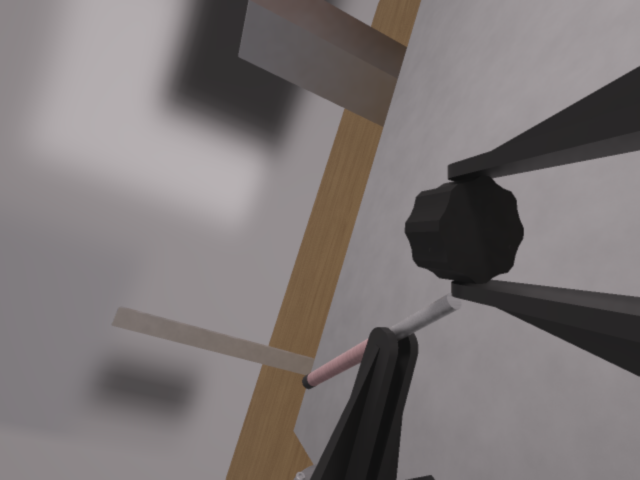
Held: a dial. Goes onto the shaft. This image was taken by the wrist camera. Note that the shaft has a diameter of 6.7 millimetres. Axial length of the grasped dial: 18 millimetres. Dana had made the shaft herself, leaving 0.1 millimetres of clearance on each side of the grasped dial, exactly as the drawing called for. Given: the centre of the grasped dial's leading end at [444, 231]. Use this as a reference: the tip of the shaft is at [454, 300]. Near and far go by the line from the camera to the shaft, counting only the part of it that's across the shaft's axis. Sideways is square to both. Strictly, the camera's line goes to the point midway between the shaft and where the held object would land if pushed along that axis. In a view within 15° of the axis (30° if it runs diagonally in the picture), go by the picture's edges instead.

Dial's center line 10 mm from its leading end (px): [464, 230]
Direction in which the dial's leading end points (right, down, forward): [-0.35, 0.00, 0.94]
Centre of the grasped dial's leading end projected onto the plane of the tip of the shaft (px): [420, 249]
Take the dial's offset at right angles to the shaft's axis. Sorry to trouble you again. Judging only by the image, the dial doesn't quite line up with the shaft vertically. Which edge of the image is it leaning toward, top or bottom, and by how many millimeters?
Top, 22.5 mm
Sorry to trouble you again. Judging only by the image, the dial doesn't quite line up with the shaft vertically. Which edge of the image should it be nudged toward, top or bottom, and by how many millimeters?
Bottom, 22.5 mm
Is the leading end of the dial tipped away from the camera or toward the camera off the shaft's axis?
Away
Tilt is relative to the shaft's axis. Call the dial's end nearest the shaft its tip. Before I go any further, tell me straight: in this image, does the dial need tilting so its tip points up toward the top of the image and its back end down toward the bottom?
No
